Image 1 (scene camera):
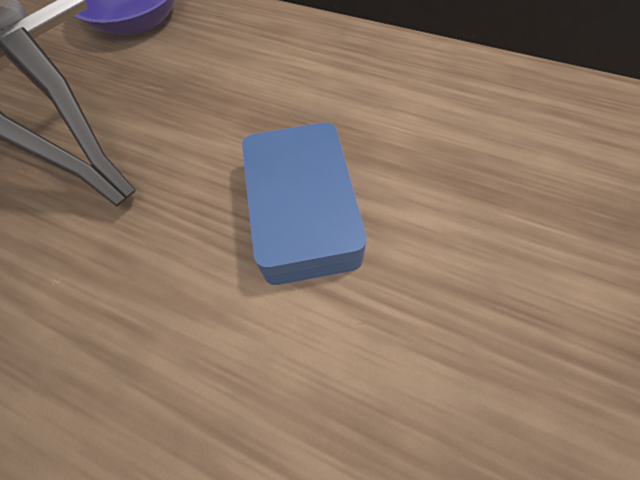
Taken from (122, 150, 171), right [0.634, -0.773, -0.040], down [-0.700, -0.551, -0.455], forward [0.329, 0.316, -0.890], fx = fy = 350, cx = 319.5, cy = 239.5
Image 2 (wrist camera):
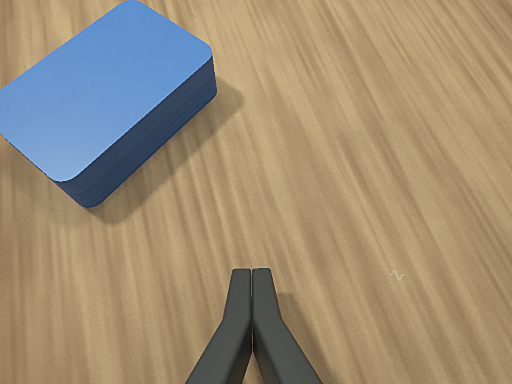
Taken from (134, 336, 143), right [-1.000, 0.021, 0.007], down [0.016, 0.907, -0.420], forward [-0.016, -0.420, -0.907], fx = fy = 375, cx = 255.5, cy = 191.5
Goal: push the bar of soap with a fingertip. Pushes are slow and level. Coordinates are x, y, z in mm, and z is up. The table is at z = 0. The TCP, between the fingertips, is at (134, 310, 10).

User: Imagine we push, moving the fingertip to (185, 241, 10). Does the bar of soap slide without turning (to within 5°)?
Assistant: Yes.

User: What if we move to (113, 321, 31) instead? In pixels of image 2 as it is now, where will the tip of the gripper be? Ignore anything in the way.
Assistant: (325, 306)
